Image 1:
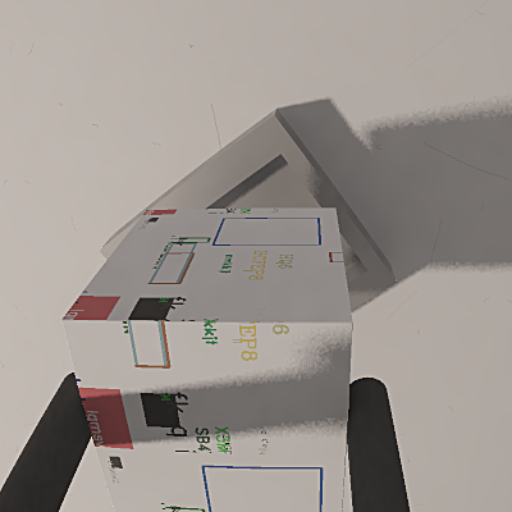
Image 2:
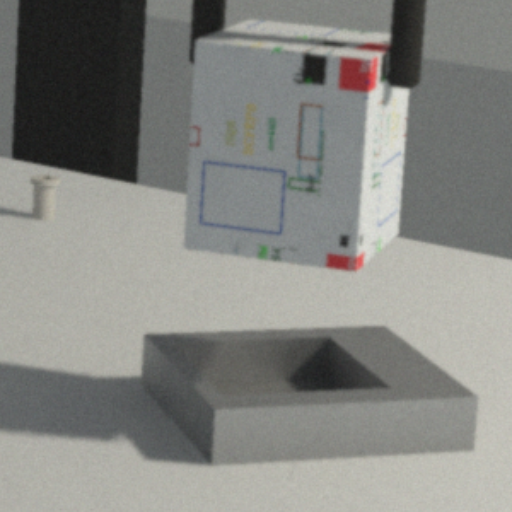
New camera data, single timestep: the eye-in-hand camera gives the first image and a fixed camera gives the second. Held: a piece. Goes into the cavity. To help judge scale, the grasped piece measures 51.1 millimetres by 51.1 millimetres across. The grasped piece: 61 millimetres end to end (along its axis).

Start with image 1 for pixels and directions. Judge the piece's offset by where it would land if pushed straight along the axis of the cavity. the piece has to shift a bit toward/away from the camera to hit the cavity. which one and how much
away, 3.9 mm
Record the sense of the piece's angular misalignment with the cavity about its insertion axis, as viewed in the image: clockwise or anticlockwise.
clockwise
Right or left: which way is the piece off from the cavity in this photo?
It's off to the left.
